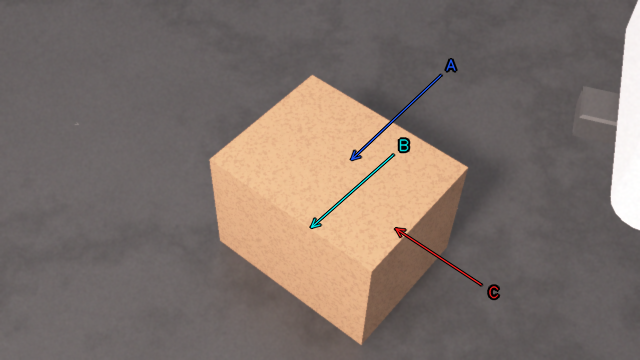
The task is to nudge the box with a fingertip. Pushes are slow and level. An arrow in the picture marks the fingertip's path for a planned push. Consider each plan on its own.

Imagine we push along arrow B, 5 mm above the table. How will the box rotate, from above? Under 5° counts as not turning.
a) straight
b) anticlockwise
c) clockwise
b

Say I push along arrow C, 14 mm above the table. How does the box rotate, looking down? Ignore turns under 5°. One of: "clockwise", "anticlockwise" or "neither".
anticlockwise
